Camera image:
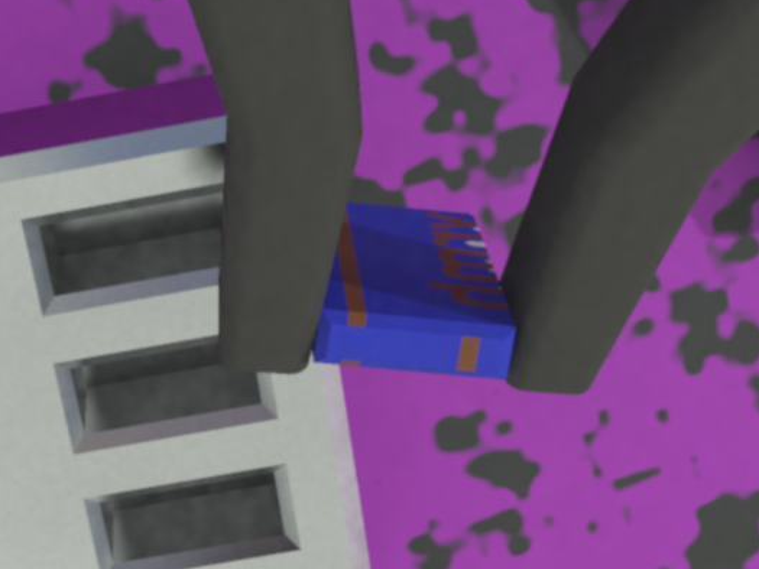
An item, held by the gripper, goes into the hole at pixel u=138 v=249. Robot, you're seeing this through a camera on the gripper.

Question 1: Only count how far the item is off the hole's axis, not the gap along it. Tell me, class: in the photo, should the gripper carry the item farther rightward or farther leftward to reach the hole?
It should carry it farther leftward.

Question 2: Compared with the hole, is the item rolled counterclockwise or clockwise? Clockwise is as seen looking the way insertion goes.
clockwise

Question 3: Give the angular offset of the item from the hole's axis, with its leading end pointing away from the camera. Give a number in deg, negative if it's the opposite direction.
-2

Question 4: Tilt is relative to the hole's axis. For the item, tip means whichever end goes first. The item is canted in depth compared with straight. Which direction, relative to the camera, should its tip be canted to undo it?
Away from the camera

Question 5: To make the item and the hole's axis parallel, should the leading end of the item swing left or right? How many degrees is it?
3° left

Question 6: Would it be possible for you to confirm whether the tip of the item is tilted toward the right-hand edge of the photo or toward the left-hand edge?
It is tilted toward the right-hand edge.

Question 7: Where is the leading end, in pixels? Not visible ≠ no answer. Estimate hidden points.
[384, 226]

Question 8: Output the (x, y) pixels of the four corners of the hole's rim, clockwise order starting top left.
[37, 230], [225, 196], [238, 268], [53, 301]

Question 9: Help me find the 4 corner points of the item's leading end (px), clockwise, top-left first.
[313, 205], [460, 218], [455, 248], [309, 234]

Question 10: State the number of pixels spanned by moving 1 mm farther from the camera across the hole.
10.1

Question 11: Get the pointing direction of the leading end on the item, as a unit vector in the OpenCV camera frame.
[0.03, -0.44, 0.90]

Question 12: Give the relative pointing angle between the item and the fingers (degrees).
64

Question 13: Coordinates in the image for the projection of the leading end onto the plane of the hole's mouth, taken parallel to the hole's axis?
[380, 217]
